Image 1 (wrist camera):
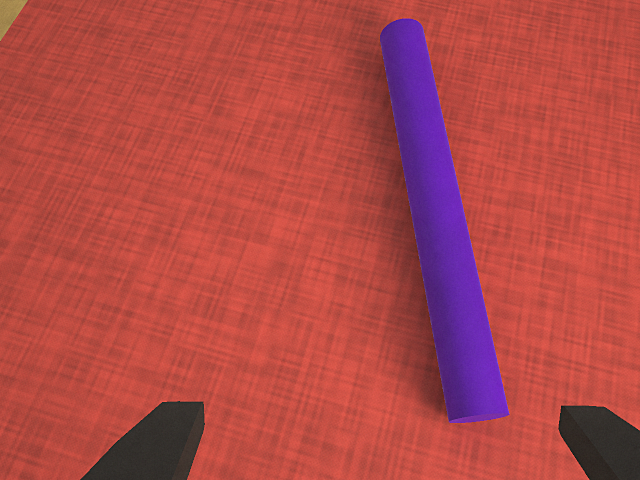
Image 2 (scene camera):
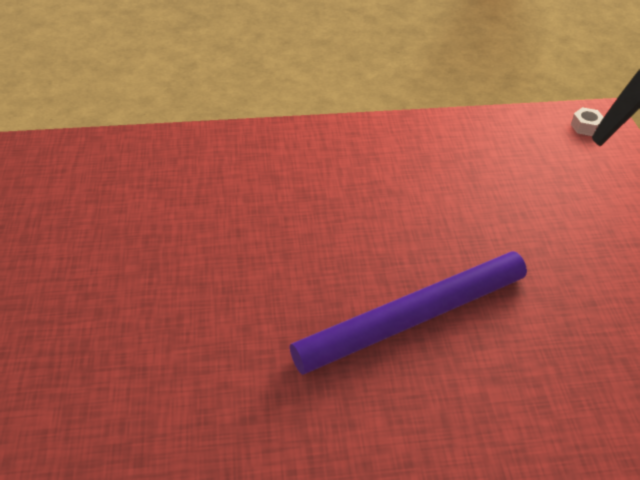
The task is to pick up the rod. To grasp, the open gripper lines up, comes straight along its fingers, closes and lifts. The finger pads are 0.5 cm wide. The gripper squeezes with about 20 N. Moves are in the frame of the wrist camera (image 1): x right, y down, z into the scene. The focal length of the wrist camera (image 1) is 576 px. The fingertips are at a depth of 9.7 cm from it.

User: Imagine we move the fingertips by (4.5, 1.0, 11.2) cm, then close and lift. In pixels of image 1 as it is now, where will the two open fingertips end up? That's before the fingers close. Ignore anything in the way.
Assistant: (390, 347) and (556, 349)

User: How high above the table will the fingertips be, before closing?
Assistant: 3.6 cm

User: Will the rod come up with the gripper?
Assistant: No
